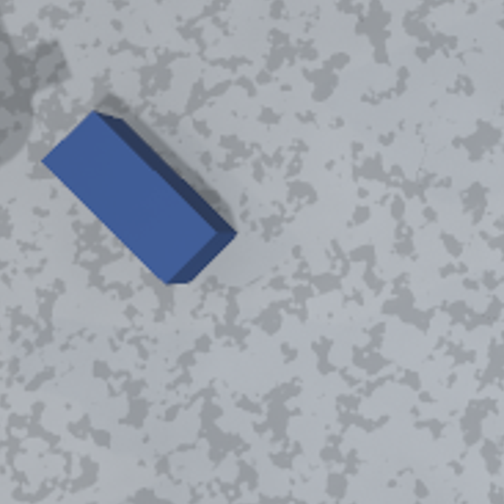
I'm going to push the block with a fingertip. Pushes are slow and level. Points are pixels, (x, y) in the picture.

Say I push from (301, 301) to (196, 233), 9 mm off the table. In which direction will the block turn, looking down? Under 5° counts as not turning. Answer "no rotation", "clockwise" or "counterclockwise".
no rotation

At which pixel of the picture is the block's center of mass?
(142, 198)
